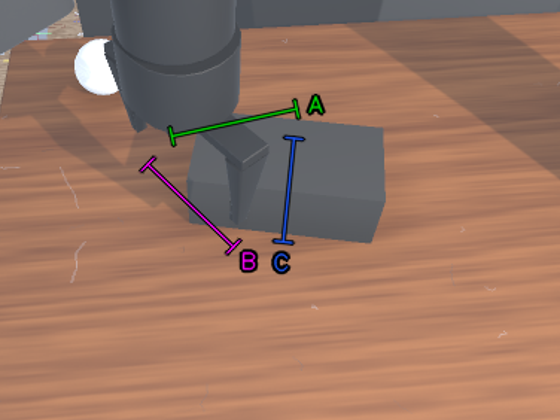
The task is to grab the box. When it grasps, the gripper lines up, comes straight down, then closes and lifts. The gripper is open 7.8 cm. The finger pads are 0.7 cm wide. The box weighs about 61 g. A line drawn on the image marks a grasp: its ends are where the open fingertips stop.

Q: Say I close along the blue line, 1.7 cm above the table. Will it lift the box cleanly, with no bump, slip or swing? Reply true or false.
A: true
